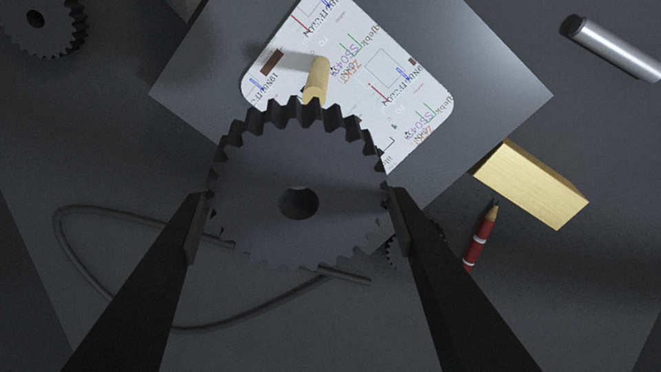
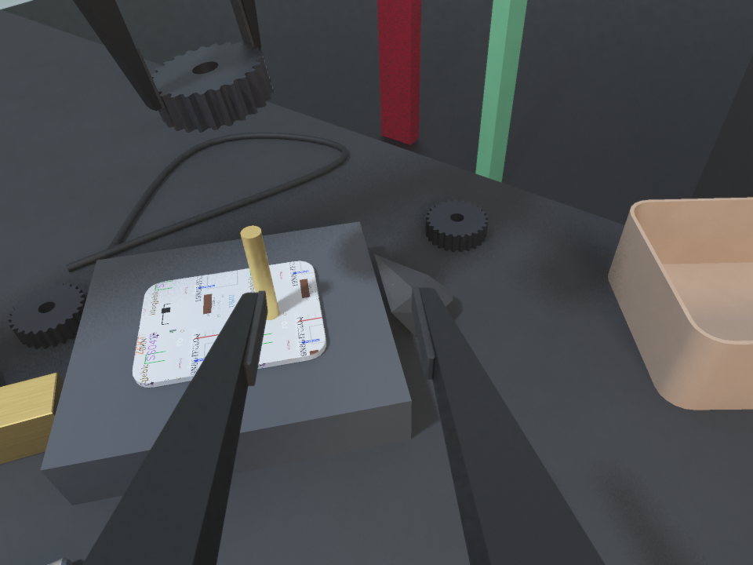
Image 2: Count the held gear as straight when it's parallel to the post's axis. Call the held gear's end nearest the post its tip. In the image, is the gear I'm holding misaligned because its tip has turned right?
Yes
